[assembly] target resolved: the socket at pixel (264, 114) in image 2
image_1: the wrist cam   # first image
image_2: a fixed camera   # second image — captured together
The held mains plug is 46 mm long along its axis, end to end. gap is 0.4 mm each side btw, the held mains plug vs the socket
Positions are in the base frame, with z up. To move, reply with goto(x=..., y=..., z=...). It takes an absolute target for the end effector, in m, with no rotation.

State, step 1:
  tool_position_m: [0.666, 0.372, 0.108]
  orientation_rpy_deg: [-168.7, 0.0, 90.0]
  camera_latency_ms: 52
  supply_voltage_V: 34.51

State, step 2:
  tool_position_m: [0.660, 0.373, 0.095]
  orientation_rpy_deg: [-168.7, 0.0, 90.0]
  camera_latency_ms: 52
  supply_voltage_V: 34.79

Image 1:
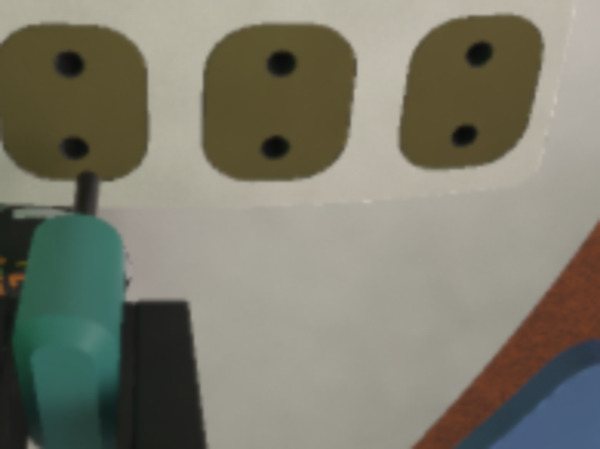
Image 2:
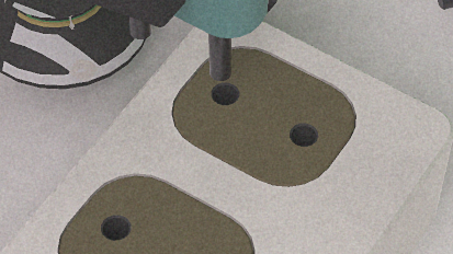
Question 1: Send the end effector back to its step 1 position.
goto(x=0.666, y=0.372, z=0.108)
